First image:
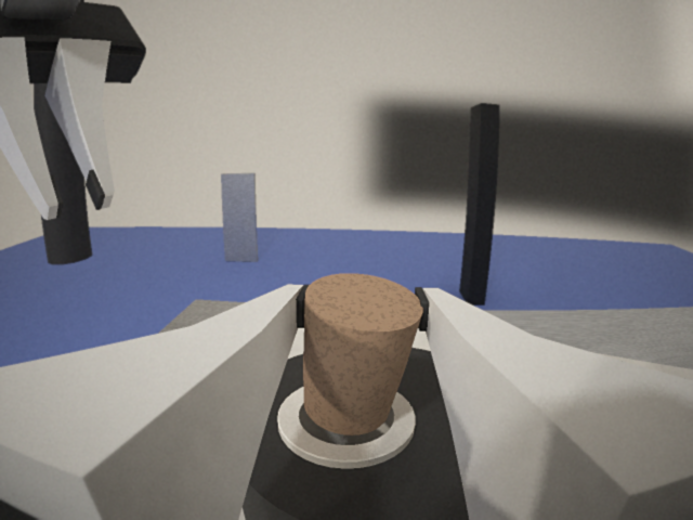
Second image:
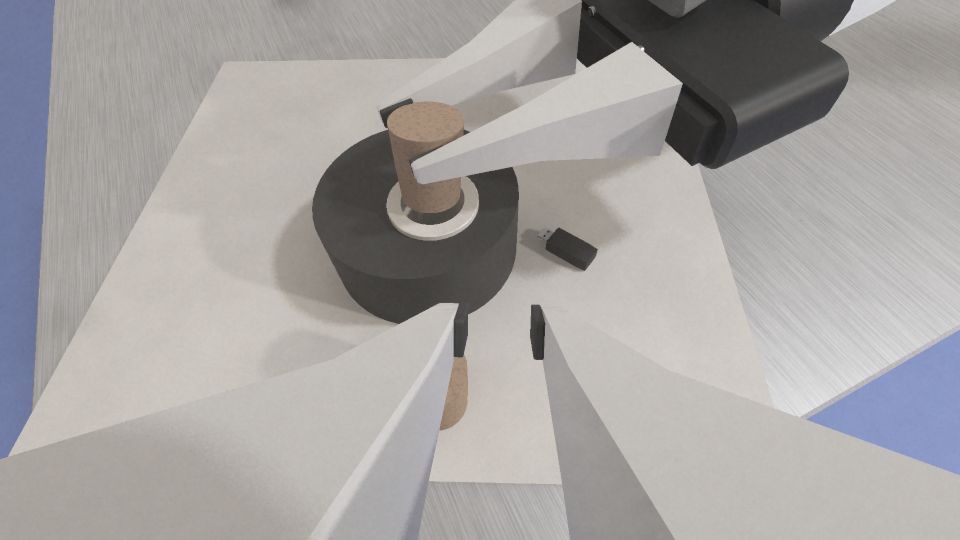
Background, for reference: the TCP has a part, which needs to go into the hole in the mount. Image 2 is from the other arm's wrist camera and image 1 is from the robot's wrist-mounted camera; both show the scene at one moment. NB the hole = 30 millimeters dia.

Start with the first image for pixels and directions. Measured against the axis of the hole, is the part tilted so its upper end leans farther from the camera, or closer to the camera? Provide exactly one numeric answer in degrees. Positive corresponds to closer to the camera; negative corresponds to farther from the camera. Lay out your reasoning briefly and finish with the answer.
Bottom at [346, 403]
30 mm back along its center line: [360, 322]
If it were straight, that would be at [348, 315]
The difference has a component of 5.5 px closer to the camera
At about 1.5 px/mm, that's 5.5 / 1.5 = 3.7 mm
Its upper end leans asin(3.7 / 30) = 7° that way, so its bottom points farther from the camera
=> 7
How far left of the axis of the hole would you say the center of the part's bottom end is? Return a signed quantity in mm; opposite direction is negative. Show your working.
Bottom at [346, 403], hole at [346, 413]
Gap along the axis ≈ 3.9 mm
Pushed straight in, it lands at [346, 413]
Its miss has a component of 0.0 px right
Scale that way ≈ 3.2 px/mm
Offset = 0.0 / 3.2 = 0.0 mm
=> 0.0
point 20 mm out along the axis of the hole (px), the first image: [347, 359]
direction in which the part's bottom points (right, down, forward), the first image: [-0.12, 0.92, 0.38]
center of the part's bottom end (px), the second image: [431, 194]
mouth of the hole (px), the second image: [432, 199]
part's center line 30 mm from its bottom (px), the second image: [426, 136]
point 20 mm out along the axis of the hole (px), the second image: [427, 168]
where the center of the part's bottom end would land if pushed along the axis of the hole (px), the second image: [432, 200]
